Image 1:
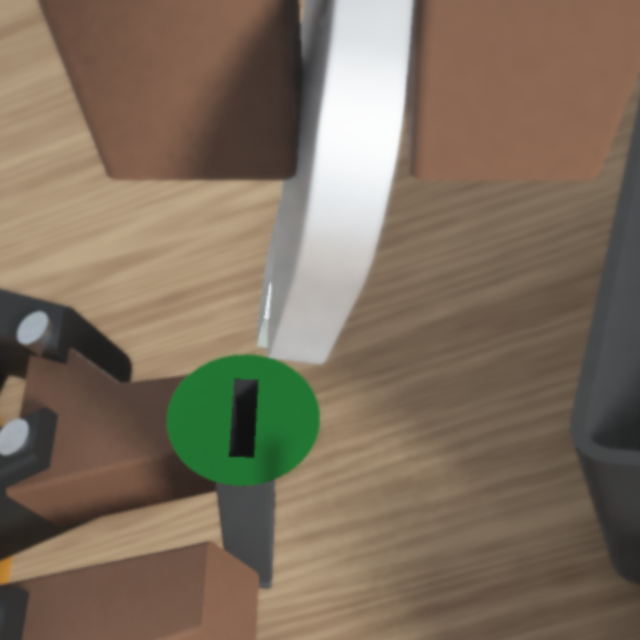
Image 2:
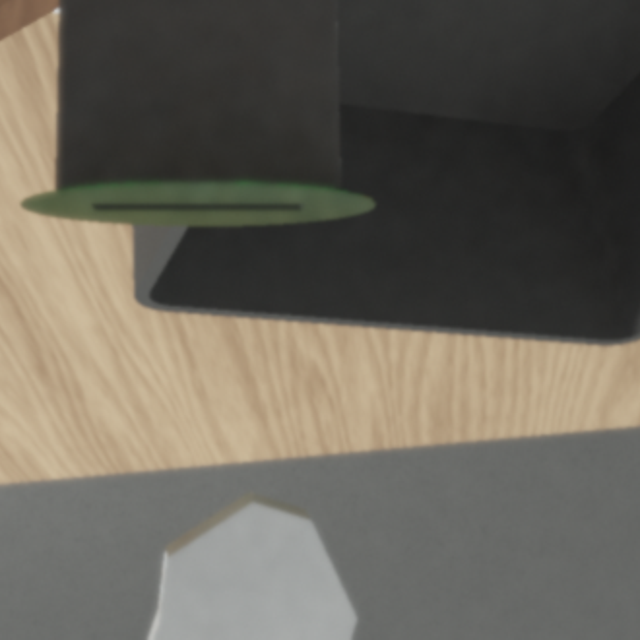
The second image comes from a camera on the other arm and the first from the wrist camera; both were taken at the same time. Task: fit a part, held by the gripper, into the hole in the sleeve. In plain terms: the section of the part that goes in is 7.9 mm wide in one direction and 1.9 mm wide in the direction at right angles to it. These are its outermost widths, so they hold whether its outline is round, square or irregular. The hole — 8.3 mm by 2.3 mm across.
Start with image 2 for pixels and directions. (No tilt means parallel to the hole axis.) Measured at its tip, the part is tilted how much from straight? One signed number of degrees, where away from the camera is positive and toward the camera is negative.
-6°

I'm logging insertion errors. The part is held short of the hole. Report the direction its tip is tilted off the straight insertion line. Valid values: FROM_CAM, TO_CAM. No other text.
TO_CAM

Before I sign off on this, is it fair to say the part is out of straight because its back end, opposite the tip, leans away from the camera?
Yes

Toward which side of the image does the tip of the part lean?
Right

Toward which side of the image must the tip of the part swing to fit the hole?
Left

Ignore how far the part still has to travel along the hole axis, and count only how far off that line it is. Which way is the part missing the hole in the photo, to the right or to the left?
It's missing it to the right.

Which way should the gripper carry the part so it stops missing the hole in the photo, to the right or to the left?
It should carry it to the left.

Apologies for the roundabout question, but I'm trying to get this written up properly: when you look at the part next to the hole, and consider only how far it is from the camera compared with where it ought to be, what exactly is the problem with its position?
It's too far from the camera

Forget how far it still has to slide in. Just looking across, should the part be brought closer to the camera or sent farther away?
closer
